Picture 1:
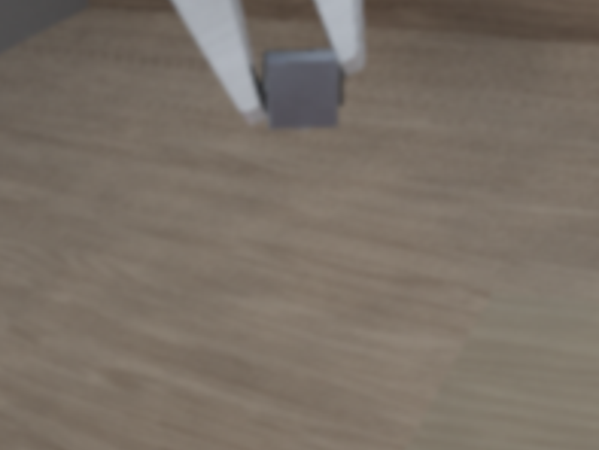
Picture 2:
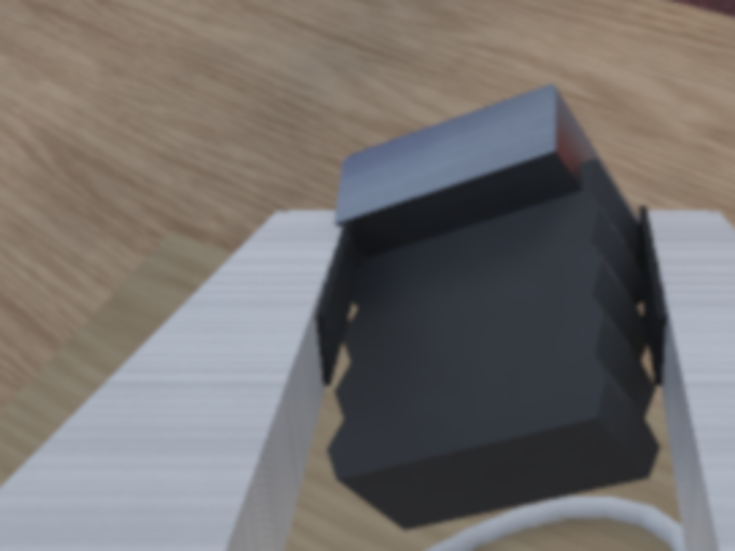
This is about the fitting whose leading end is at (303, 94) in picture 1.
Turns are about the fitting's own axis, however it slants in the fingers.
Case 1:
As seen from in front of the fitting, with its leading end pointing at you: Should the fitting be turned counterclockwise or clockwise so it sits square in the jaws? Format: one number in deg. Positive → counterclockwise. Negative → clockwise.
+26
